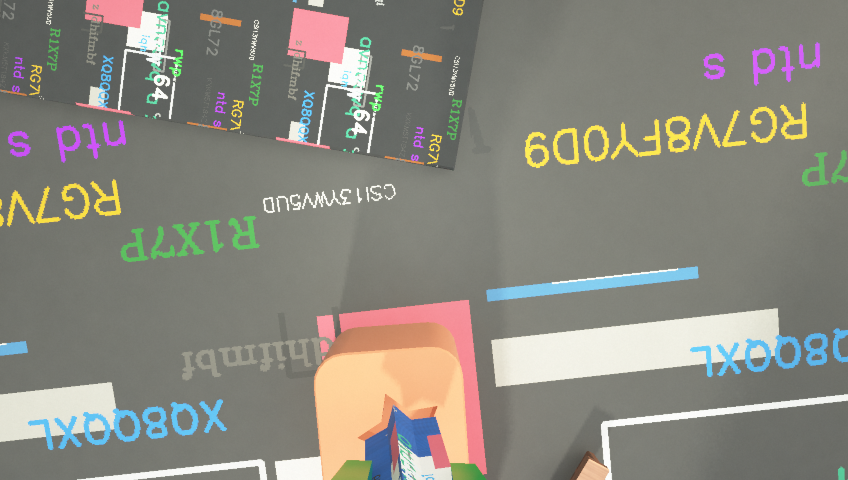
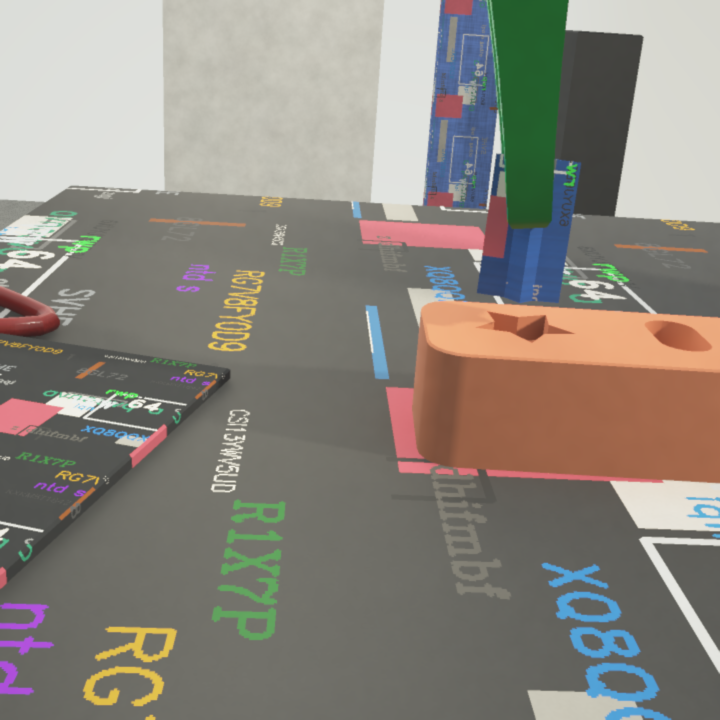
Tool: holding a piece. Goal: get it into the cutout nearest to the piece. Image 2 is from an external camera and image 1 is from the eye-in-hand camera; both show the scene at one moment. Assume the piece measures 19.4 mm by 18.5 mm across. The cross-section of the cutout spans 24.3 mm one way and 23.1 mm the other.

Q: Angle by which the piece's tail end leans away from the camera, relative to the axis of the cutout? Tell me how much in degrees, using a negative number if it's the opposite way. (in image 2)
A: 7

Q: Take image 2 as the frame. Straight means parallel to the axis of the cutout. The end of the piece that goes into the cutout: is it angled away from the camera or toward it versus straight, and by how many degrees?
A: Toward the camera, 7°

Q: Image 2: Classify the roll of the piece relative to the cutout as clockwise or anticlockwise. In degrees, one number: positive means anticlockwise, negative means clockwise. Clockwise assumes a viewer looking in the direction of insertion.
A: -6
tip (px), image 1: x=403, y=438
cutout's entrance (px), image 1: x=402, y=434
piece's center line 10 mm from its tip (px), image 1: x=407, y=460
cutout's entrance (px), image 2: x=523, y=325
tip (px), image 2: x=516, y=295
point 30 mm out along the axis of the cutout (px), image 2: x=539, y=202
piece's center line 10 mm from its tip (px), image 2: x=522, y=254
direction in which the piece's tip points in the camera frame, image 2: [-0.11, 0.97, 0.24]
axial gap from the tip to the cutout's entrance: 7.2 mm
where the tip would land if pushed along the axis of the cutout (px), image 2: x=513, y=324
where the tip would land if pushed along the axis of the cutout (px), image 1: x=404, y=426
